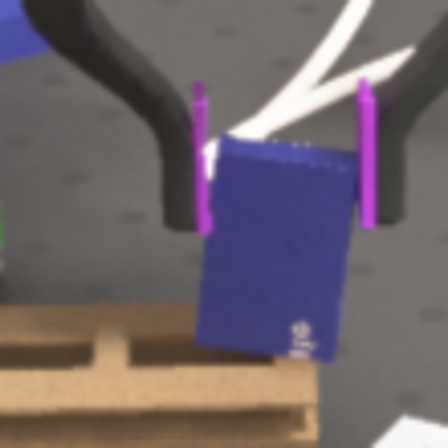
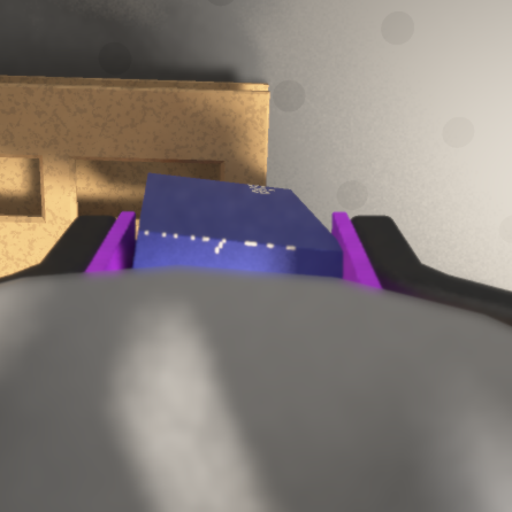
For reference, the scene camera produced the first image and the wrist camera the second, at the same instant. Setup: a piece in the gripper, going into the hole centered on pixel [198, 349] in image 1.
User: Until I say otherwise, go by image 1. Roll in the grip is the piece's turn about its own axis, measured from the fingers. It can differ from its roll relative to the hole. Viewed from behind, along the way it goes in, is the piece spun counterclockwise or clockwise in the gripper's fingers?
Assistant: clockwise
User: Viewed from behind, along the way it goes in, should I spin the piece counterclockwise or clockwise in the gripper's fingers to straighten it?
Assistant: counterclockwise
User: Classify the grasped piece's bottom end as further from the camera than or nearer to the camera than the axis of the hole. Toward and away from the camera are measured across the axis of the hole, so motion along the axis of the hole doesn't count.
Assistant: nearer
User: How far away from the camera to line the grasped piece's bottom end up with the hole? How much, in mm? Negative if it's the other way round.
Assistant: 2
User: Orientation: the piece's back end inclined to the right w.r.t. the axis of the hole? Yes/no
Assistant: yes
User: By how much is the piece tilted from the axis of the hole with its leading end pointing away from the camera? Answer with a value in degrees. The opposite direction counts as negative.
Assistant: -7
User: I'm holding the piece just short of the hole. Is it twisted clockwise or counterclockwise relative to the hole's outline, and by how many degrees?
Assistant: Clockwise, 7 degrees.
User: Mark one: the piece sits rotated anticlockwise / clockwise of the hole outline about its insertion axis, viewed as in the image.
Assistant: clockwise
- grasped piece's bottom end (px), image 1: [266, 343]
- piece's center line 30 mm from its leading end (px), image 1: [282, 198]
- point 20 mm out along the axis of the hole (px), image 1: [194, 259]
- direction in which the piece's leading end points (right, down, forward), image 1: [-0.11, 0.91, 0.41]
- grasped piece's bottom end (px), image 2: [216, 209]
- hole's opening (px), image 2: [147, 192]
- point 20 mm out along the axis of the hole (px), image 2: [127, 234]
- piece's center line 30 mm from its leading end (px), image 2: [232, 260]
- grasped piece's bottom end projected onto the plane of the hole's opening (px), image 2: [217, 205]
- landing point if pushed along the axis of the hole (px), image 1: [267, 353]
